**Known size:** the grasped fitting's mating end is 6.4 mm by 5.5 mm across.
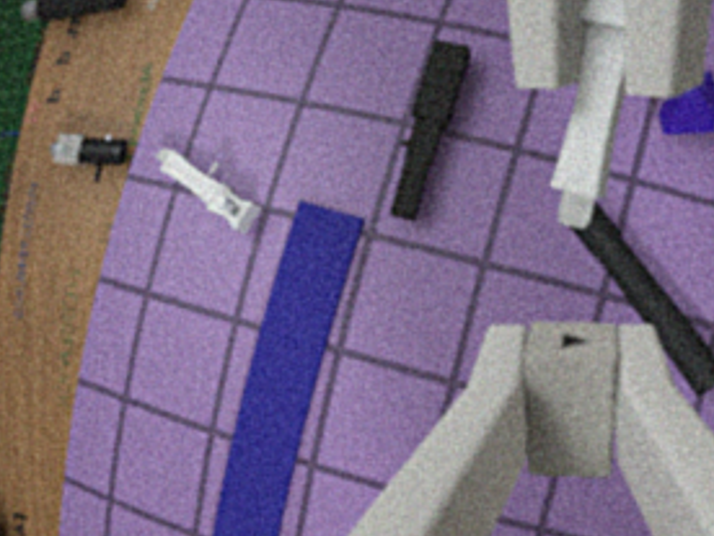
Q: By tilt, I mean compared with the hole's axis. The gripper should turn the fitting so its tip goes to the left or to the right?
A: So the tip goes to the right.
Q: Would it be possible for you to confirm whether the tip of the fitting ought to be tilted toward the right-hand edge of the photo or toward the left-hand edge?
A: It ought to be tilted toward the right-hand edge.
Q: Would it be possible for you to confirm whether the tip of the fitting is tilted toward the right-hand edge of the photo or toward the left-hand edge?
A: It is tilted toward the left-hand edge.
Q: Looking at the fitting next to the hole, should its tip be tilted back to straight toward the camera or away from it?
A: Its tip should be tilted back away from the camera.
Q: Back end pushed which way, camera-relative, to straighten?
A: Toward the camera.
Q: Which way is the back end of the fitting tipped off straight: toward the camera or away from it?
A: The back end is tipped away from the camera.
